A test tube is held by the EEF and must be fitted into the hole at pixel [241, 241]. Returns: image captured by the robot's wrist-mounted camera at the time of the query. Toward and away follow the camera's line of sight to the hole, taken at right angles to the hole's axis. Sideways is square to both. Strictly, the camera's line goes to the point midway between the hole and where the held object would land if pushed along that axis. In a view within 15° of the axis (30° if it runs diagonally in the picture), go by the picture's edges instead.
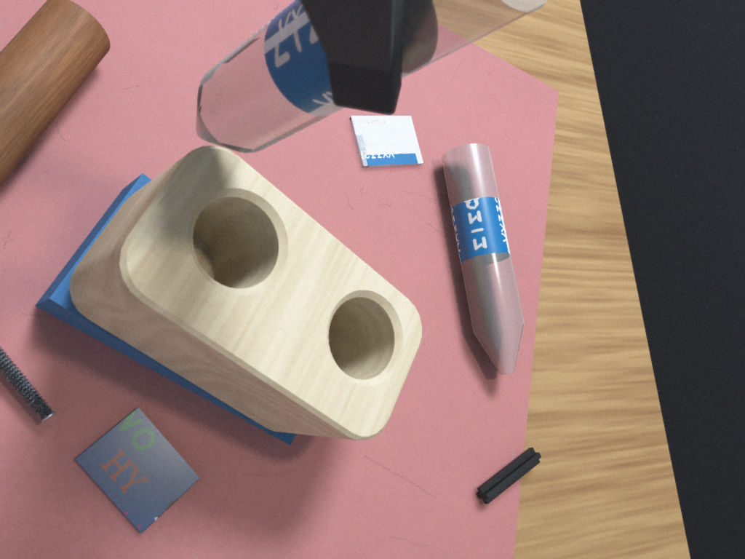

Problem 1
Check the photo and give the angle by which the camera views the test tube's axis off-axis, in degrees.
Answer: 31

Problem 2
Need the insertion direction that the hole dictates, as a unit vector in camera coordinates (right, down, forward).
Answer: [-0.62, 0.13, 0.78]

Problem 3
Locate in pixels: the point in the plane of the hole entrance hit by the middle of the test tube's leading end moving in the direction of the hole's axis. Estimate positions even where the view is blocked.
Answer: [203, 132]

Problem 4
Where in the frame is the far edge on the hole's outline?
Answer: [274, 219]

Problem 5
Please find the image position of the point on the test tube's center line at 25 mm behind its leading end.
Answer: [250, 101]

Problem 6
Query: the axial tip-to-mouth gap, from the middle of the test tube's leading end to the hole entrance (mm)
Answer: 1.5

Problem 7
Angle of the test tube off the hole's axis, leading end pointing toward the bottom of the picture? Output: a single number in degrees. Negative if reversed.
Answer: -2

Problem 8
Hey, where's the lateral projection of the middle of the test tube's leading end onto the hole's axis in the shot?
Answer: [243, 240]

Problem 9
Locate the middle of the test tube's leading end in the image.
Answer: [205, 130]

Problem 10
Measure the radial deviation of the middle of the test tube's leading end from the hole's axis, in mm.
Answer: 30.9

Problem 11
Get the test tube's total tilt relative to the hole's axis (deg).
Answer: 2
